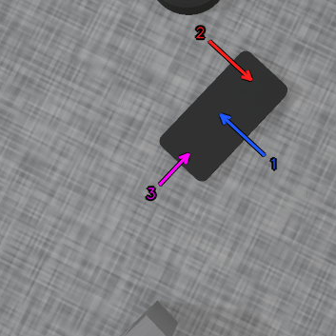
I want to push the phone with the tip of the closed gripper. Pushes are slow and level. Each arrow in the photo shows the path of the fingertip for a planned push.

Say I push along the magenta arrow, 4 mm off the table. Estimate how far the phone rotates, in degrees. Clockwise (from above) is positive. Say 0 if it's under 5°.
0
